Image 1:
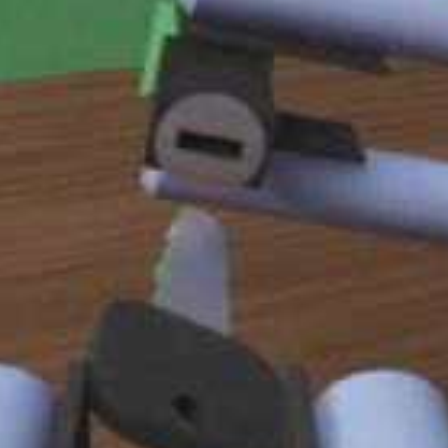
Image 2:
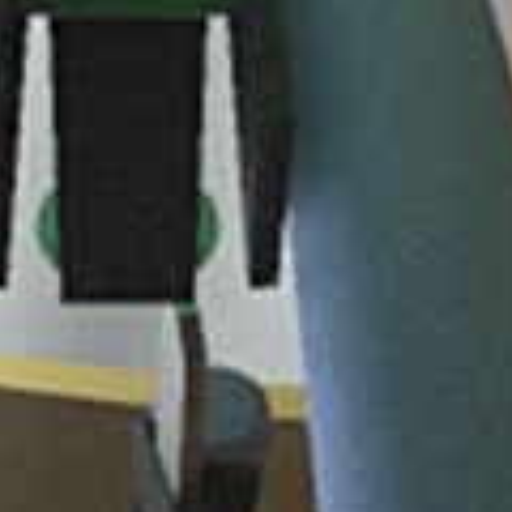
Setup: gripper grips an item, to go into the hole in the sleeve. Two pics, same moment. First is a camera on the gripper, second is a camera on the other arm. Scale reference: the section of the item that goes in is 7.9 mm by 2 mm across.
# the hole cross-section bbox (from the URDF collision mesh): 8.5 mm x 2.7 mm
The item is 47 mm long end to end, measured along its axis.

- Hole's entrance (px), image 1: (209, 144)
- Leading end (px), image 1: (191, 214)
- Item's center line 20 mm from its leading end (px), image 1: (190, 295)
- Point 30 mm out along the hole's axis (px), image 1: (211, 252)
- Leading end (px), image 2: (183, 302)
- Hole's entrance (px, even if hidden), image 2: (128, 224)
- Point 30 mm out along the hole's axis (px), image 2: (128, 431)
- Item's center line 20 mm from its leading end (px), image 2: (178, 429)
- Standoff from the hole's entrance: 11.8 mm
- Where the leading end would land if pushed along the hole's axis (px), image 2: (187, 211)
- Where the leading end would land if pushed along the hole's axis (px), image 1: (192, 174)

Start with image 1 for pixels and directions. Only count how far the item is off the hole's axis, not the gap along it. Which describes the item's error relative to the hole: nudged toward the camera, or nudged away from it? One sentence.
It's nudged away from the camera.

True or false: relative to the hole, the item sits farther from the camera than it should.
True

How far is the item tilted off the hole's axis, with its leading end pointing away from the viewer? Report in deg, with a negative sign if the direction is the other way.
0

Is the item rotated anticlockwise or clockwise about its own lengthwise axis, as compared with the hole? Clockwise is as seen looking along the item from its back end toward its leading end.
Clockwise
